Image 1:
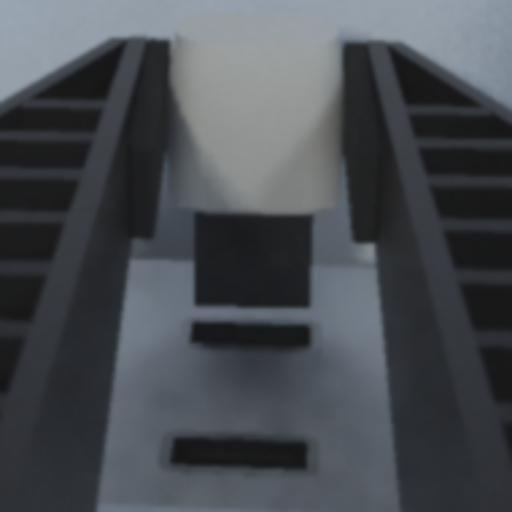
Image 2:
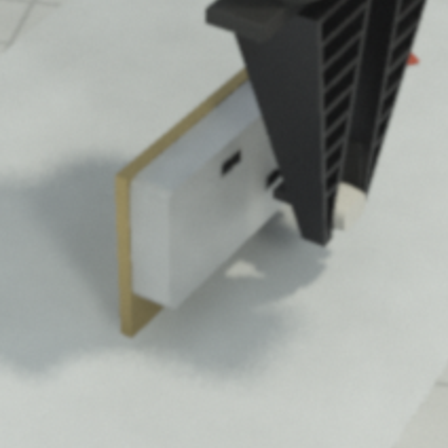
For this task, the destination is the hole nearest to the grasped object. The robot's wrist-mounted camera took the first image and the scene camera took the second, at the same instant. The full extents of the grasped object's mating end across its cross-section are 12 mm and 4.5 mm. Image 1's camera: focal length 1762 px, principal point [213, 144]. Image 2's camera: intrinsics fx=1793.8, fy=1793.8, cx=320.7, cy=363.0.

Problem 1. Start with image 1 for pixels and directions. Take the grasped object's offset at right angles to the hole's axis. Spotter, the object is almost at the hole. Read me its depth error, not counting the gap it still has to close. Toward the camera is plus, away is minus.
-3 mm
